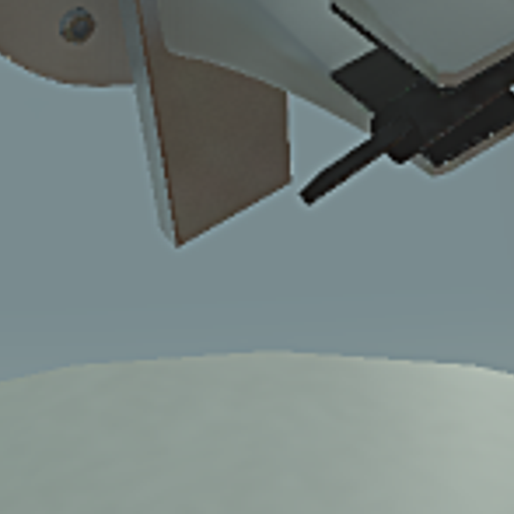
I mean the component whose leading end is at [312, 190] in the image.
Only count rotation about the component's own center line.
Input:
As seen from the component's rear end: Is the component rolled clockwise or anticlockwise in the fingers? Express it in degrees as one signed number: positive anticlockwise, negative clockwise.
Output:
31
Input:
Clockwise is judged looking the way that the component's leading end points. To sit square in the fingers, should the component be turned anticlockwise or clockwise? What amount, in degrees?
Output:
clockwise, 31°
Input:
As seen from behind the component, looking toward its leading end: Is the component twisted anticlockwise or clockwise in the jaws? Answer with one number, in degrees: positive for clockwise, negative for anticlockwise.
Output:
-31
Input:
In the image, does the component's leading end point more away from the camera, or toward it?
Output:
toward
